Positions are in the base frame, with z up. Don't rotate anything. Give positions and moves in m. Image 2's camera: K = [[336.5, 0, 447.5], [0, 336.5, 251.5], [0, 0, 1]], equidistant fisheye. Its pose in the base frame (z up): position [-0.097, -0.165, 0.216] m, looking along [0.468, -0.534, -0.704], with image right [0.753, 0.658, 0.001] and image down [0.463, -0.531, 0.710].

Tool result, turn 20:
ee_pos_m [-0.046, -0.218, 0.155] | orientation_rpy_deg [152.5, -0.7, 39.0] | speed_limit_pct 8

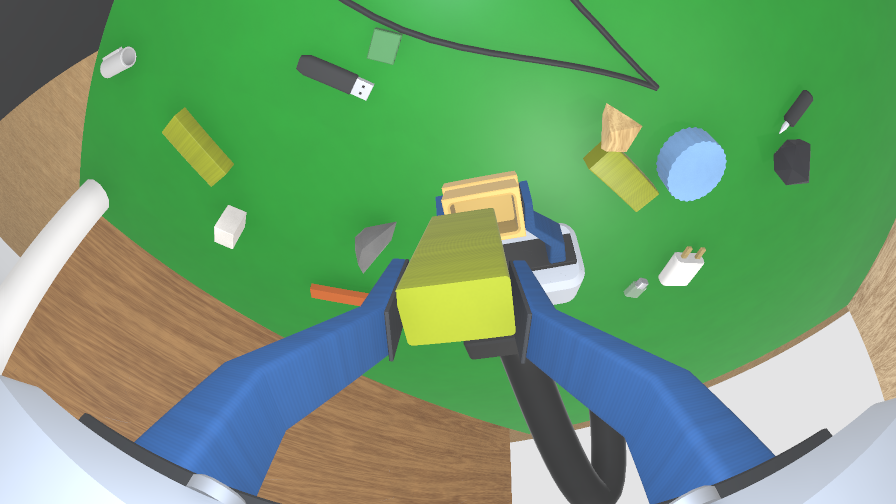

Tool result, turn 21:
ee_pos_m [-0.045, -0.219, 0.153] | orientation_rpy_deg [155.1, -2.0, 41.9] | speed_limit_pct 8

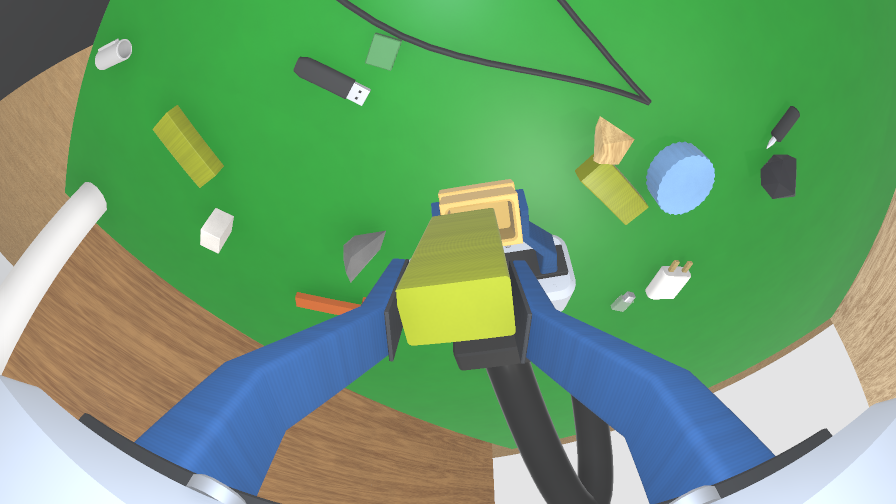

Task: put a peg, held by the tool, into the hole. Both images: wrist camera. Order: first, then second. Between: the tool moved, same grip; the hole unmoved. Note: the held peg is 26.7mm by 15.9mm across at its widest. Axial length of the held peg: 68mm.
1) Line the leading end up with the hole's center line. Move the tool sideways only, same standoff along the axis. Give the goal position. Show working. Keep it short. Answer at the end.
Now at [-0.045, -0.219, 0.153]
Move by [0.004, 0.006, 0.000]
x: -0.045 + 0.004 = -0.041
y: -0.219 + 0.006 = -0.213
z: 0.153 + 0.000 = 0.153
Answer: [-0.041, -0.213, 0.153]
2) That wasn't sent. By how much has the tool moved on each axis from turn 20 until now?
[0.001, -0.001, -0.002]
